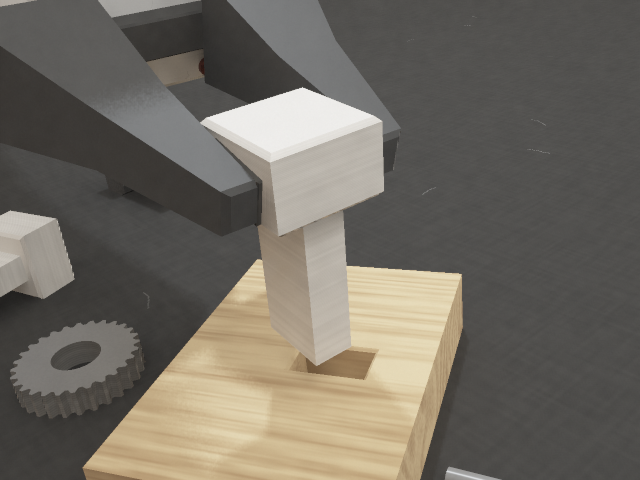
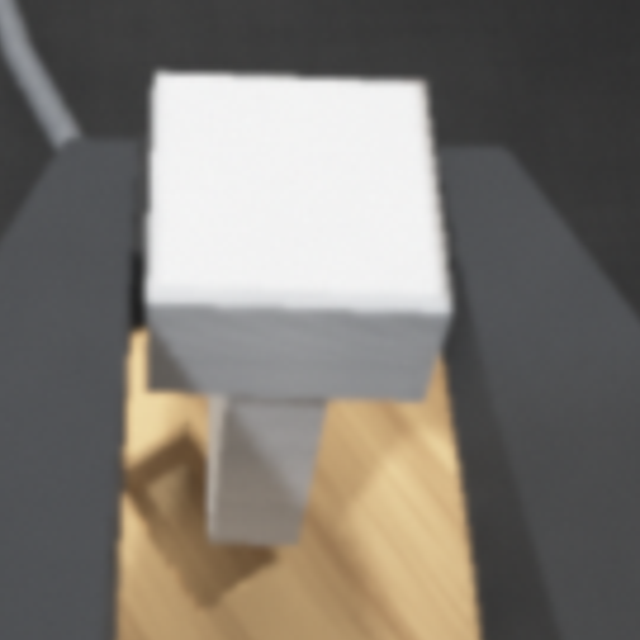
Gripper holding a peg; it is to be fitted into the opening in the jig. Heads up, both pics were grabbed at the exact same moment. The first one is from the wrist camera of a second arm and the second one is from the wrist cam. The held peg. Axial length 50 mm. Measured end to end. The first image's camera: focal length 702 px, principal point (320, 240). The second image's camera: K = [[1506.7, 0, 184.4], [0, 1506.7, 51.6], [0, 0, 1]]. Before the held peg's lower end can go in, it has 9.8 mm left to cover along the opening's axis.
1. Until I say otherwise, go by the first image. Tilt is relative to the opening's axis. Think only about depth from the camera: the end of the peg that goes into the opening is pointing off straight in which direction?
Away from the camera
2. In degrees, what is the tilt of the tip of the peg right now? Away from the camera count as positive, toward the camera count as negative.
+5°
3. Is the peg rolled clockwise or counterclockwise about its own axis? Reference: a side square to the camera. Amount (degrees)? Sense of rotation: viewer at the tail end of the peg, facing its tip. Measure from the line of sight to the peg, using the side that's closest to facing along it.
Counterclockwise, 32°
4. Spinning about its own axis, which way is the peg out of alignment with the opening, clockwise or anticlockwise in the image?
It's out clockwise.
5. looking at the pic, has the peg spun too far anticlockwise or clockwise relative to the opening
clockwise
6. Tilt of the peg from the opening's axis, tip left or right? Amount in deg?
Left, 2°
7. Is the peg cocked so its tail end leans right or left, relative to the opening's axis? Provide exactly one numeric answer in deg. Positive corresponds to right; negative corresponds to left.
2
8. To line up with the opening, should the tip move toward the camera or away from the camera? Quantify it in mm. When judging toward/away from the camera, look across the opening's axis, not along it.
Away, 4 mm
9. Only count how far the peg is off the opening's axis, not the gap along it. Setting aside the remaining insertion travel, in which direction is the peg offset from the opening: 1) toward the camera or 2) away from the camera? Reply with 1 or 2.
1
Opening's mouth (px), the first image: (332, 359)
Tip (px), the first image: (310, 336)
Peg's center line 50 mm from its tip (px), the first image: (288, 117)
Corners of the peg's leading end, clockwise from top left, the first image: (271, 327), (304, 310), (351, 346), (316, 366)
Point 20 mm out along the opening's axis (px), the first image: (322, 283)
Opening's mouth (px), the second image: (195, 514)
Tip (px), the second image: (251, 468)
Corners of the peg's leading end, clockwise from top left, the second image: (209, 396), (292, 399), (297, 545), (208, 542)
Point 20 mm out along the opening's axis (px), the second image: (199, 441)
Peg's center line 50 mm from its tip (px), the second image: (295, 179)
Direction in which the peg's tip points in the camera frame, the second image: [-0.04, 0.68, 0.74]
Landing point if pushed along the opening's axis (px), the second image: (247, 502)
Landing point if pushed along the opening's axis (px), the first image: (315, 373)
